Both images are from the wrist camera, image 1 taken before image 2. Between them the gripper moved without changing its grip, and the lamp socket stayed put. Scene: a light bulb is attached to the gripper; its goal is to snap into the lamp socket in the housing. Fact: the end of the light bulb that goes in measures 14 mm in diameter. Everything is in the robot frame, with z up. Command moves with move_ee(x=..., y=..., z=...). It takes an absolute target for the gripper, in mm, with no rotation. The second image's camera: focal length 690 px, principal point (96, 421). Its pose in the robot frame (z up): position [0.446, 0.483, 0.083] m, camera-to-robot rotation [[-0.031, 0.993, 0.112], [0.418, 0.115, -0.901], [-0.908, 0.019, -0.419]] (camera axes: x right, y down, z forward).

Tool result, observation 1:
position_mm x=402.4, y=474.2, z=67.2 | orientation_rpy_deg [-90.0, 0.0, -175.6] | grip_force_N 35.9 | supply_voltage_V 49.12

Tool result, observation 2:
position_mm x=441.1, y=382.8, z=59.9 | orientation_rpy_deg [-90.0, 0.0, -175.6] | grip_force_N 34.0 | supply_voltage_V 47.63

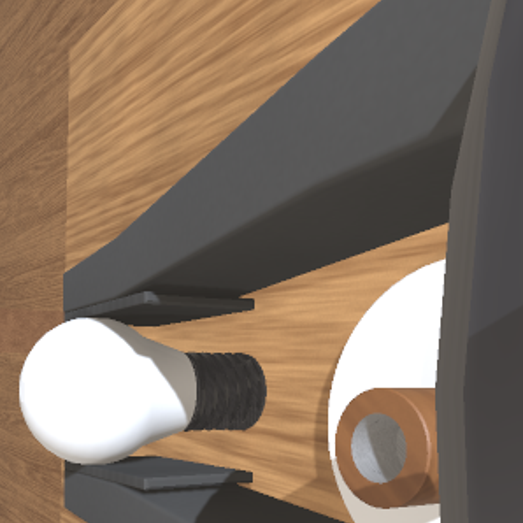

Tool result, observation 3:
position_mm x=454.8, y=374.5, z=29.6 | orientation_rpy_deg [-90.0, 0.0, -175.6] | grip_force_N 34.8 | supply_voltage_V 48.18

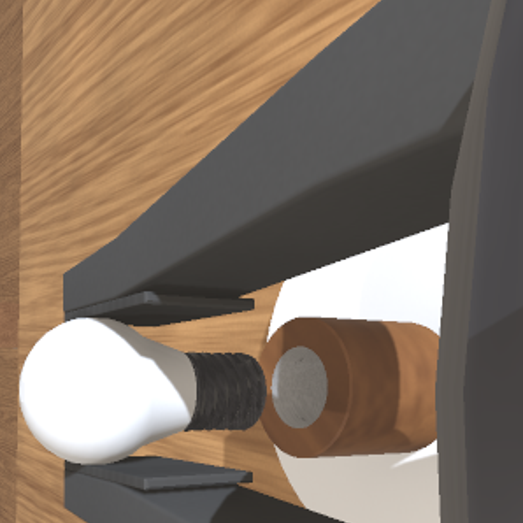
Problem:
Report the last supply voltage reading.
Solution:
48.18 V

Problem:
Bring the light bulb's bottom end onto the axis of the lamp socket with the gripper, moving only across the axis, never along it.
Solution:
move_ee(x=454.1, y=374.4, z=29.6)

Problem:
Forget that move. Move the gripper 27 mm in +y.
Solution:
move_ee(x=454.8, y=401.5, z=29.6)
